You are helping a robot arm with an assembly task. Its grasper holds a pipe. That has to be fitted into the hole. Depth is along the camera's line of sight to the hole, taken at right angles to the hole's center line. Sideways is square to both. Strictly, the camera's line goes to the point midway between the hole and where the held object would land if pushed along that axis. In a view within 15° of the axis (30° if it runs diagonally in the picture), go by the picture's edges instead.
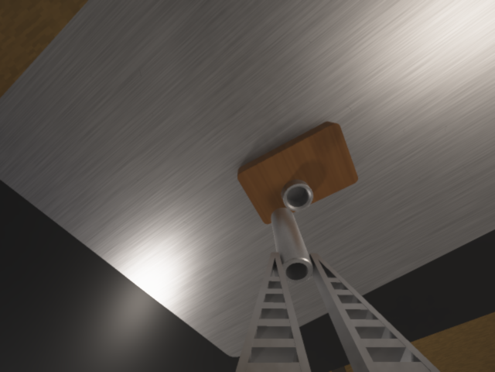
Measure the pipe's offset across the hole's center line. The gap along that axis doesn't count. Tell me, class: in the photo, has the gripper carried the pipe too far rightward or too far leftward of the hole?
It has carried it too far leftward.

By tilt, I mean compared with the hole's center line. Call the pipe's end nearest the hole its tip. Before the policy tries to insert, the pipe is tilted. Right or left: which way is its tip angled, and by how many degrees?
Right, 2 degrees

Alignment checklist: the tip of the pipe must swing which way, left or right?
left

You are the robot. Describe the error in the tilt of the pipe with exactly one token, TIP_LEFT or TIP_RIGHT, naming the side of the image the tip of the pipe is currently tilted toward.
TIP_RIGHT
